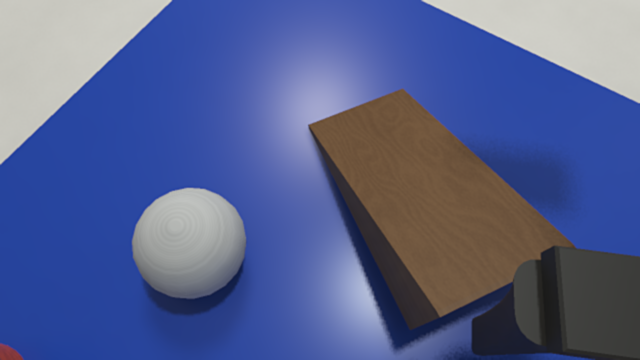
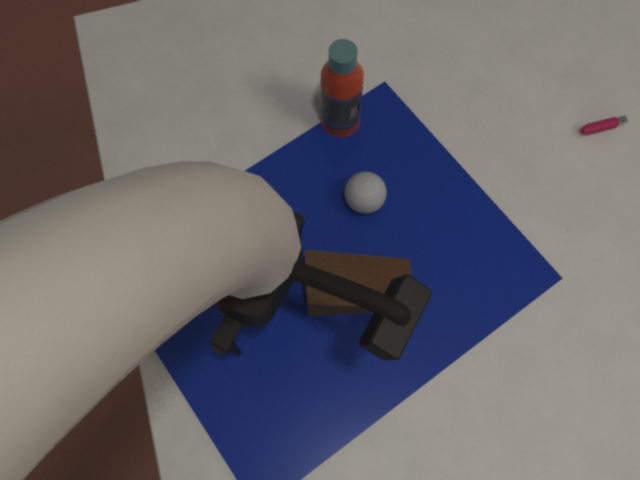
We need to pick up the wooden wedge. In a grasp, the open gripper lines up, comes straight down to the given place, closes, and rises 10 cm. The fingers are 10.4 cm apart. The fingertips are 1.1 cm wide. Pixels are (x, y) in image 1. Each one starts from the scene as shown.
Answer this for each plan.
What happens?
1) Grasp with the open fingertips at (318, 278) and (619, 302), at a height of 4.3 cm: It slips out as the fingers close.
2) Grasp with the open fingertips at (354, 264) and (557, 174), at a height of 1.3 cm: It's held firmly, and lifts cleanly.
